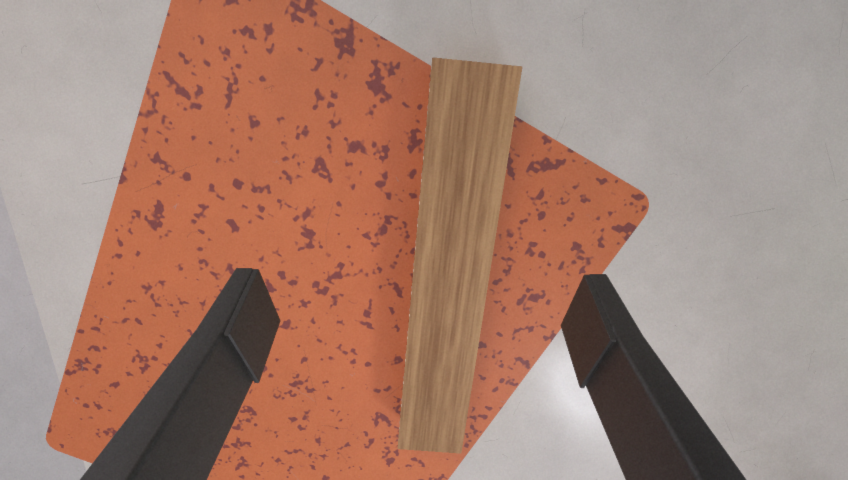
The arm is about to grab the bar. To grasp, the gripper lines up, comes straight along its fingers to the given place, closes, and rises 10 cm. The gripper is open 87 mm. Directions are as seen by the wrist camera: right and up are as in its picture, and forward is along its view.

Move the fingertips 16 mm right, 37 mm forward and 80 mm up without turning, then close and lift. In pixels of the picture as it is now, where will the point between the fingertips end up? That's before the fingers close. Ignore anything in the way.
[461, 76]

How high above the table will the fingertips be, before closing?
61 mm

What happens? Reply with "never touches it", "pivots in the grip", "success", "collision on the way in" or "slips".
never touches it
